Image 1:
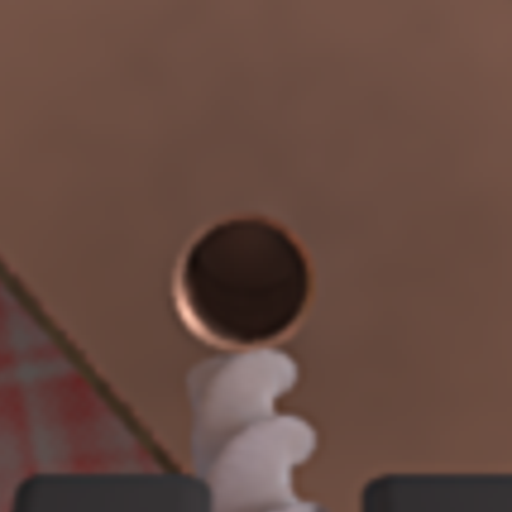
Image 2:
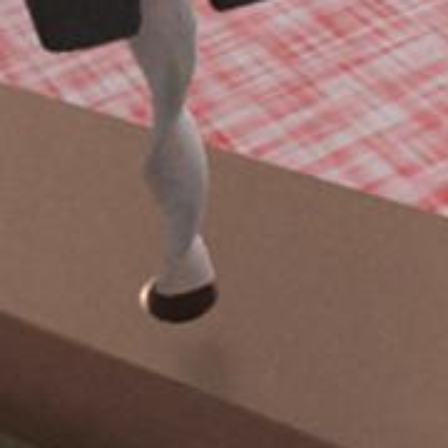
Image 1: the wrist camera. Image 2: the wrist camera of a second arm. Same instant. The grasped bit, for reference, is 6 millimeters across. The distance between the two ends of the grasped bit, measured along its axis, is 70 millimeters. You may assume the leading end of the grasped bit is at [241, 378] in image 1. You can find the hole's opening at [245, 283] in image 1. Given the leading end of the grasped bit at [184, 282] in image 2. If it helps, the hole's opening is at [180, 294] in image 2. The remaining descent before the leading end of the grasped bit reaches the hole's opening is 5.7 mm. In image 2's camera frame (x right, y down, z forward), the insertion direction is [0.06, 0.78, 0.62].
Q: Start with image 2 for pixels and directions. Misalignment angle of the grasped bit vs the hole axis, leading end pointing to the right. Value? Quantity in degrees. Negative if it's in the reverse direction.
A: -3
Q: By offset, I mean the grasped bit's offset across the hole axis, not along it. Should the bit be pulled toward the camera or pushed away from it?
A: pushed
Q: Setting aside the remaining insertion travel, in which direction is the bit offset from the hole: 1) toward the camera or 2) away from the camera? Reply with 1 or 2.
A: 1
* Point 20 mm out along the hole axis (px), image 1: [238, 357]
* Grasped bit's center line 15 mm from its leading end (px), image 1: [253, 445]
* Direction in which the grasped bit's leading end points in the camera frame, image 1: [-0.06, -0.28, 0.96]
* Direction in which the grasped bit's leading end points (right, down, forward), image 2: [0.01, 0.80, 0.60]
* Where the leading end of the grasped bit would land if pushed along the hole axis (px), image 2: [191, 322]
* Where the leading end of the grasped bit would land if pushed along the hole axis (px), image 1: [243, 356]
